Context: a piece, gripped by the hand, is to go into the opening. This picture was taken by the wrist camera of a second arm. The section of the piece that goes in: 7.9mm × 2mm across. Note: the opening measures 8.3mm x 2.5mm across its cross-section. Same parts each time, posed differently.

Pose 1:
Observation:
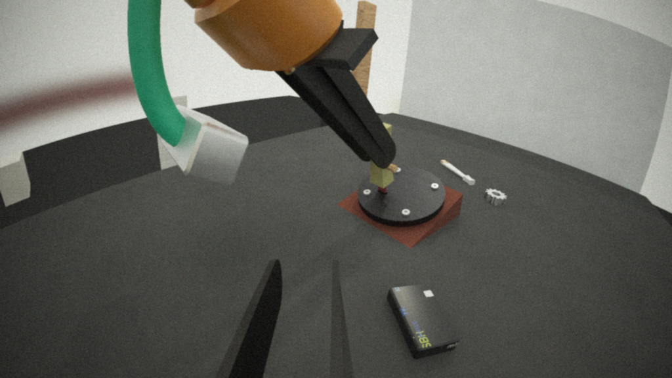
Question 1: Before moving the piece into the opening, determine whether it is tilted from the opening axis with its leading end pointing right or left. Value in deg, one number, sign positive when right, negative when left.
0
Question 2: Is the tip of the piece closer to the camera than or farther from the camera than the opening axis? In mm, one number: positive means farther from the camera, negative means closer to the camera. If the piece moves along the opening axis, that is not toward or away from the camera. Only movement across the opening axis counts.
0
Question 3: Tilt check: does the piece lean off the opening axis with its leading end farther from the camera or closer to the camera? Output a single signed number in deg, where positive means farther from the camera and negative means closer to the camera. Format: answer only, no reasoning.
0
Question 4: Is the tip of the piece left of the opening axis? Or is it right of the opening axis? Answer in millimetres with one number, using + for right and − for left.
0
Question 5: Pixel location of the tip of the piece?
(382,190)

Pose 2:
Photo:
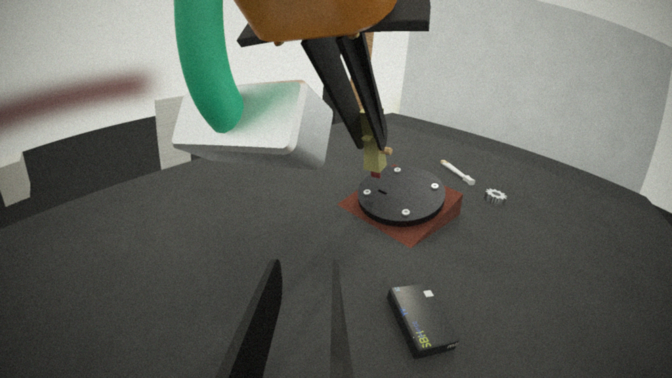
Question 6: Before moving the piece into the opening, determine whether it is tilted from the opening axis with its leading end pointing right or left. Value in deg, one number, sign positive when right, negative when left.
0
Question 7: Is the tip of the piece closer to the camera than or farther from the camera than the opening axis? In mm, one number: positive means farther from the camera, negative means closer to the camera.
+5
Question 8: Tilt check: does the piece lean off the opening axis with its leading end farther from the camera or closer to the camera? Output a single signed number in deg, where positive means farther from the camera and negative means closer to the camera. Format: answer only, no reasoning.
-2
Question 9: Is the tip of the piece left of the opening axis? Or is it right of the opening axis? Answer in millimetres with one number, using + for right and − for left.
-4
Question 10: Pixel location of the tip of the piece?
(375,177)

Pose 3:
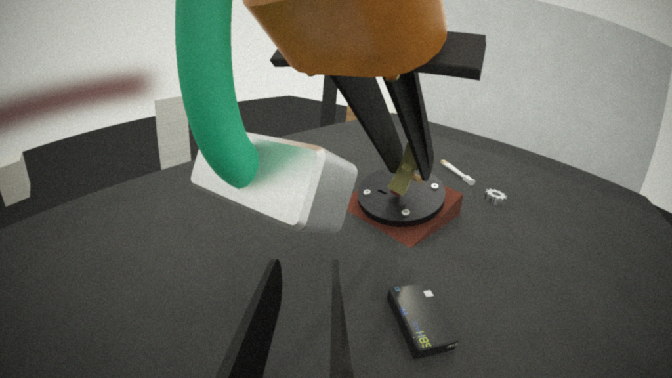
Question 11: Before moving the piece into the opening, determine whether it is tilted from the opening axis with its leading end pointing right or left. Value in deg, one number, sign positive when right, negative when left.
-17
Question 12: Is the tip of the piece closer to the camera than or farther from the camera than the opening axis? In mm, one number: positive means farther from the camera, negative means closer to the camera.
-5
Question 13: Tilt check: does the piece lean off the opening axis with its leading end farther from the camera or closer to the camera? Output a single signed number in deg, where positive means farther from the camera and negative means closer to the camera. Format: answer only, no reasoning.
+14
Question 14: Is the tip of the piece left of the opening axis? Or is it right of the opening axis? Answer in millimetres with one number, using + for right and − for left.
+10
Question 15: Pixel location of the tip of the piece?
(394,193)

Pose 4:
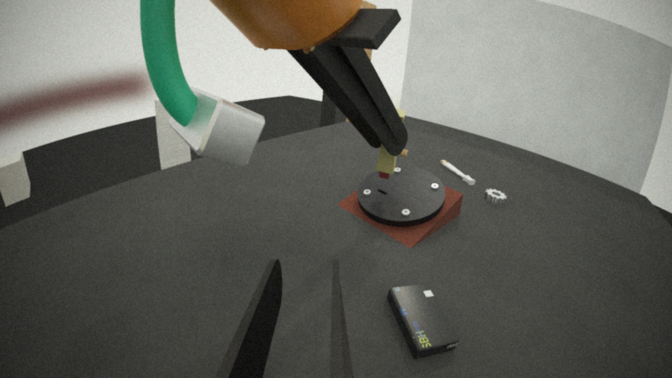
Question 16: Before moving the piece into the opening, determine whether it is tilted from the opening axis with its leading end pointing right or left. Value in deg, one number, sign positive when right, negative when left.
-11
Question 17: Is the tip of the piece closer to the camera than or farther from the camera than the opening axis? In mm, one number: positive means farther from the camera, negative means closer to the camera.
+4
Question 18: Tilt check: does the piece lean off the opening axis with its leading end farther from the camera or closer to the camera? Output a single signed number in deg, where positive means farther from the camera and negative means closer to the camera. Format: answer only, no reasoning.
0
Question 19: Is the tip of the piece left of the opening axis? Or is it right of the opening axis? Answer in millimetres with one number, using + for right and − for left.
+2
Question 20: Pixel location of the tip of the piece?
(383,177)

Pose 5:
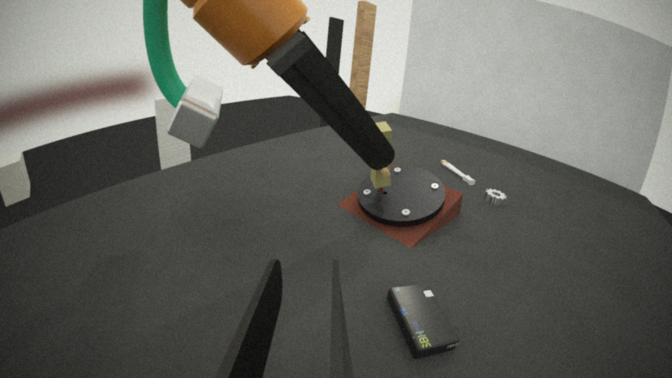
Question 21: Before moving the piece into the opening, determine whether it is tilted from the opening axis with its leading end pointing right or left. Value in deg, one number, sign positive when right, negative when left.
-2
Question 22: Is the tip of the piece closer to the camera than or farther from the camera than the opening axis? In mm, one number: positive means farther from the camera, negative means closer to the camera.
-1
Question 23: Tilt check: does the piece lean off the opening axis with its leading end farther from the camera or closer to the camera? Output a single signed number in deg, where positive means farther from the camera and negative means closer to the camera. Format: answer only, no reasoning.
+2
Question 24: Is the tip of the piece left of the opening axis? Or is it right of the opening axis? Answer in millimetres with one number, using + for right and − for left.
-1
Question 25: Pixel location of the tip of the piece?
(380,190)

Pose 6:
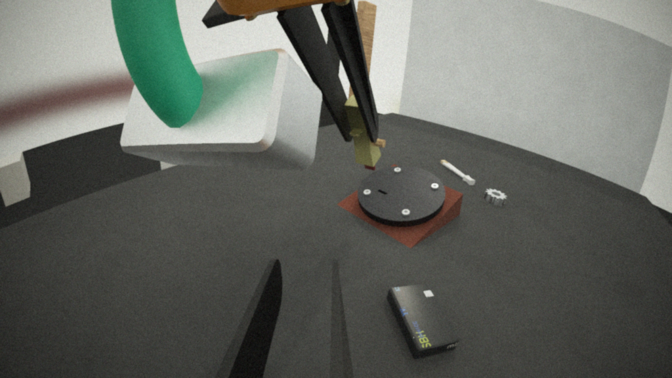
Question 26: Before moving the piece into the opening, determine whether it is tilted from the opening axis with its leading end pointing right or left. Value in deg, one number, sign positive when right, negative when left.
+4
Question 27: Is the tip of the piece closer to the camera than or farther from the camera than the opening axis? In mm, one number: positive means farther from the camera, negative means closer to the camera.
-7
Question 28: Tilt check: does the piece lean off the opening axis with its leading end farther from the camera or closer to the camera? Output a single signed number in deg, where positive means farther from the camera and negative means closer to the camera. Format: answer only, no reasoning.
+8
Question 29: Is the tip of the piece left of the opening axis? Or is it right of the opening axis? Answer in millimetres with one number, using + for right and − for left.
-8
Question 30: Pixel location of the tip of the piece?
(370,168)

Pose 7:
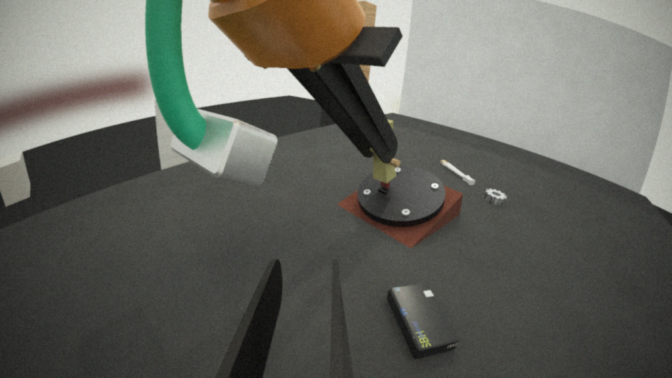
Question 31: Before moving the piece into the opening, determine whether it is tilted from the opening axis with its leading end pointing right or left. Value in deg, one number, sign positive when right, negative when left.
+1
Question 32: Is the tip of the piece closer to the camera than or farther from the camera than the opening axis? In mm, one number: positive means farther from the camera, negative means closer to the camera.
+6
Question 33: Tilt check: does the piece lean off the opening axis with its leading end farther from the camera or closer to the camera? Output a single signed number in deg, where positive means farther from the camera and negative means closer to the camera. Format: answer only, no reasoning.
-2
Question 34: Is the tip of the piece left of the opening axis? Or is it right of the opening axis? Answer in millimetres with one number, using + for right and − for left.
+3
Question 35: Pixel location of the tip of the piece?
(385,186)

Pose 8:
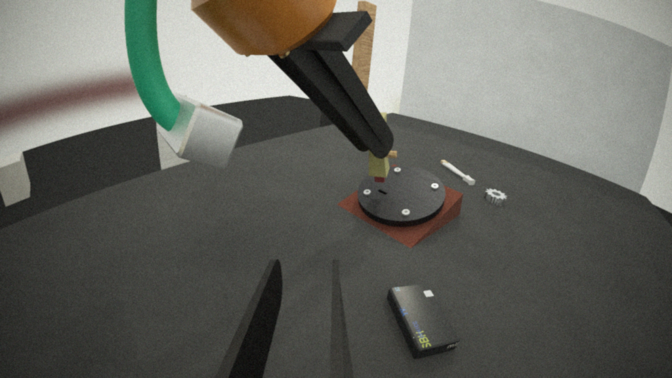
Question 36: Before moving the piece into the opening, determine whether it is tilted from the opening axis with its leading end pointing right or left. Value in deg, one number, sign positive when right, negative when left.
0
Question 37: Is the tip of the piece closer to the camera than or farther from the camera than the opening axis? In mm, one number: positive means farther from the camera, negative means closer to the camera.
+2
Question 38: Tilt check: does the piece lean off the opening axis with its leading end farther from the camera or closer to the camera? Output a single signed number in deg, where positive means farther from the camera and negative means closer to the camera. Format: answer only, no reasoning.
0
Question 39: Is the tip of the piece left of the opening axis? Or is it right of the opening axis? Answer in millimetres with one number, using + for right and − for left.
-2
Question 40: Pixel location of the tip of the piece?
(379,181)
